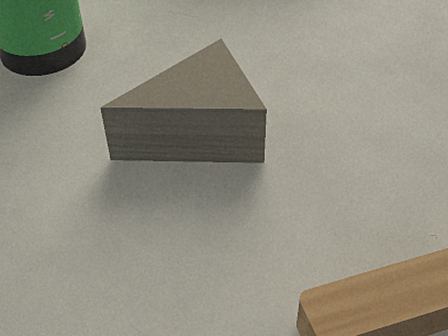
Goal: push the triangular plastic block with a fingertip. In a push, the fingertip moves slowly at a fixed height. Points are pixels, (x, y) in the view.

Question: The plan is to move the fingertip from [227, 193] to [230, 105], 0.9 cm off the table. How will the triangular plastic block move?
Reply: It slides, and turns counterclockwise by about 50° (seen from above).
